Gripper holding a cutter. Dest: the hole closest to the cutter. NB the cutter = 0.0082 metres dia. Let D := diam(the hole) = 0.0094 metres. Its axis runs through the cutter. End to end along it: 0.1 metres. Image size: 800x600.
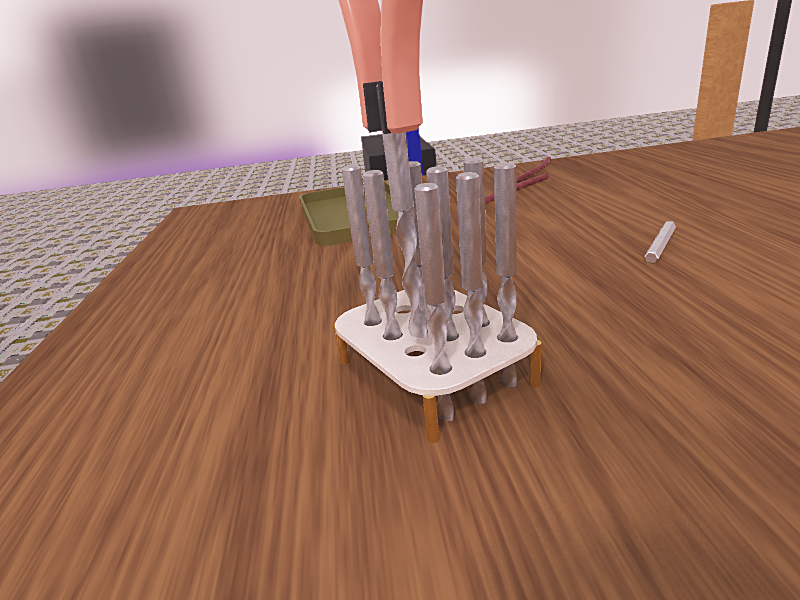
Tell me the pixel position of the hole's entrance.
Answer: x=415, y=350

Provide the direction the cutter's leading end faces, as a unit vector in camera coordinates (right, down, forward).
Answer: [0.12, 0.90, 0.42]

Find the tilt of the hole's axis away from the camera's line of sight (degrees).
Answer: 58.7°

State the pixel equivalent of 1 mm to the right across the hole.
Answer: 2.3

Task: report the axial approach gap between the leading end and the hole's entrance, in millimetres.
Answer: 8.3 mm

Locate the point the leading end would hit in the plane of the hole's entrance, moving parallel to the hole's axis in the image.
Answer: x=420, y=352

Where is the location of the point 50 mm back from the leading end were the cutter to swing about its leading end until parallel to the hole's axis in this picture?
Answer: x=407, y=222

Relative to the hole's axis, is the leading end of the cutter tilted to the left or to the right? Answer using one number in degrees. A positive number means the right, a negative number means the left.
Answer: 1.2

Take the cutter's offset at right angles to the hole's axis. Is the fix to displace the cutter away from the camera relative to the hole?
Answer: Yes

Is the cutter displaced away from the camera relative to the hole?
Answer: No

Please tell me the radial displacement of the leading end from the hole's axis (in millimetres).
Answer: 2.6 mm
